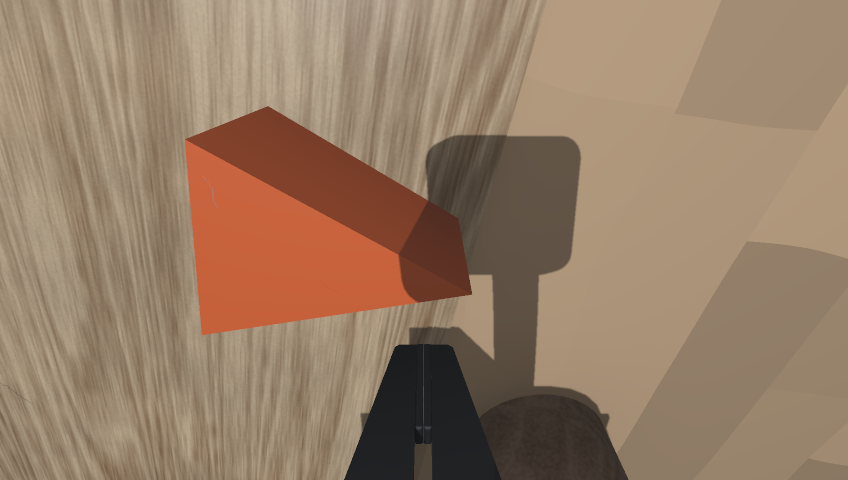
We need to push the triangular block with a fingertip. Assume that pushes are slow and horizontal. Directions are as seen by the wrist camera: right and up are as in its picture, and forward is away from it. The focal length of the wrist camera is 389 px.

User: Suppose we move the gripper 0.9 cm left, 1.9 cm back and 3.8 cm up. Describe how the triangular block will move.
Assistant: It slides, and turns counterclockwise by about 20° (seen from above).
